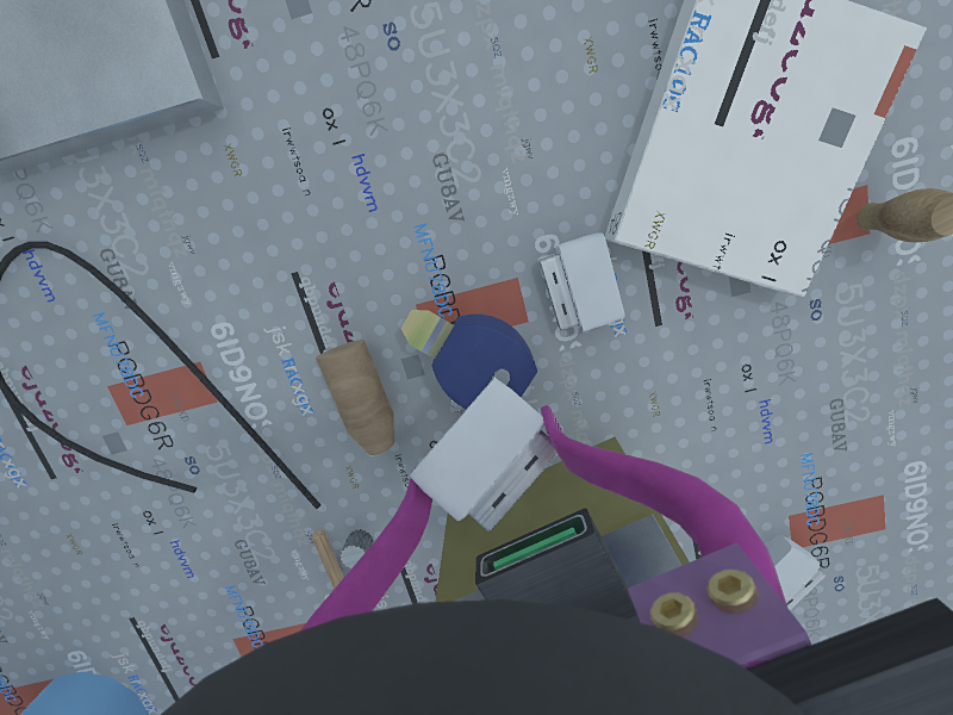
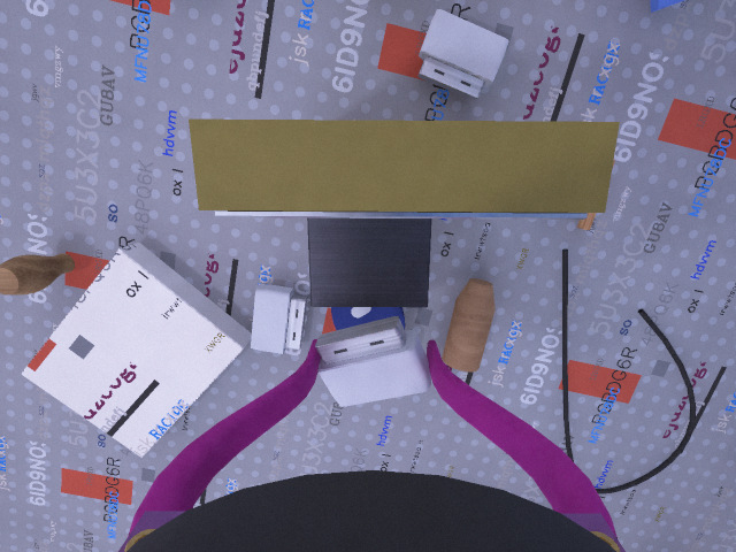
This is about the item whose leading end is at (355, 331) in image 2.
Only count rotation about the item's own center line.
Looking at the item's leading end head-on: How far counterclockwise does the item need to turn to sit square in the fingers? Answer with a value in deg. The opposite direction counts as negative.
+9
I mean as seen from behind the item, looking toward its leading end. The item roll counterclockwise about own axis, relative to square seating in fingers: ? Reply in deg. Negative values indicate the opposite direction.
+9
